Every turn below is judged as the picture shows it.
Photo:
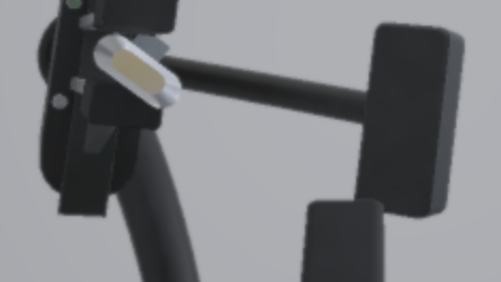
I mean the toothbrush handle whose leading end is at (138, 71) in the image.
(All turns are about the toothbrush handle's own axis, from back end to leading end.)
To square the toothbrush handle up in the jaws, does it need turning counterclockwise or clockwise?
counterclockwise
